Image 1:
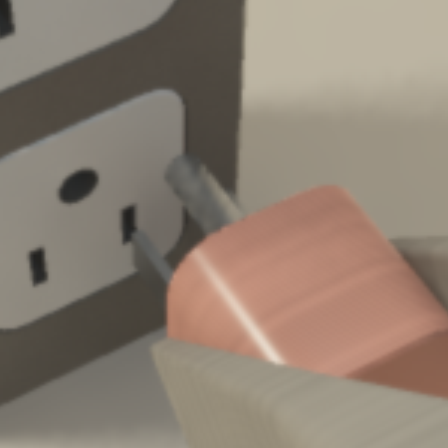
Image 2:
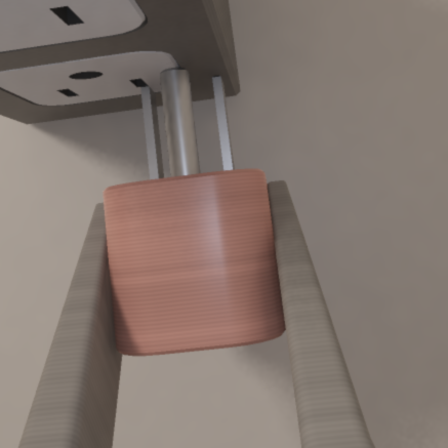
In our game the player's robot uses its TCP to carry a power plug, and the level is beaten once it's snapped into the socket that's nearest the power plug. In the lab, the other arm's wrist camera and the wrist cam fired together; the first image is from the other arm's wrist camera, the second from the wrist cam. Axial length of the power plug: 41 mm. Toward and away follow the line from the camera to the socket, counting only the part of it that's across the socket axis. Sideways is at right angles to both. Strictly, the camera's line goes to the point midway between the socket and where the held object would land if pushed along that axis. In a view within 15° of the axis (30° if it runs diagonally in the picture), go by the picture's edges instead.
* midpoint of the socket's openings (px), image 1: (81, 218)
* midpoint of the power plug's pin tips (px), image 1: (179, 198)
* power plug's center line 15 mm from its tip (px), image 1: (242, 282)
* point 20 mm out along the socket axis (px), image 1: (164, 338)
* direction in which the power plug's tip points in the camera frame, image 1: [-0.49, -0.77, 0.41]
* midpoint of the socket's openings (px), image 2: (95, 82)
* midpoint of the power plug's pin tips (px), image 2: (178, 77)
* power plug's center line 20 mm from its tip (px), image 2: (192, 194)
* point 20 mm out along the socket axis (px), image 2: (106, 203)
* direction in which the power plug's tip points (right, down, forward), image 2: [-0.12, -0.97, 0.22]
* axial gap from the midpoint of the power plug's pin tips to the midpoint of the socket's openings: 0.2 mm
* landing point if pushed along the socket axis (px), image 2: (178, 76)
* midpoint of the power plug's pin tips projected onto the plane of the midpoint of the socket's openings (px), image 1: (178, 197)
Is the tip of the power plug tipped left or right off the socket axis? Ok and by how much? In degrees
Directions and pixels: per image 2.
0°
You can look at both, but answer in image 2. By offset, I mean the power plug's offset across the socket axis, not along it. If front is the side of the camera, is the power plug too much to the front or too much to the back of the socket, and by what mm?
Too much to the back, 1.8 mm.
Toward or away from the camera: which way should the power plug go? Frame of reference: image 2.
Toward the camera
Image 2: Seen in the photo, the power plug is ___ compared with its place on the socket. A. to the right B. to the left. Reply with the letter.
A
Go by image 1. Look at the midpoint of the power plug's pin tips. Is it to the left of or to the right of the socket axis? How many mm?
11.1 mm right
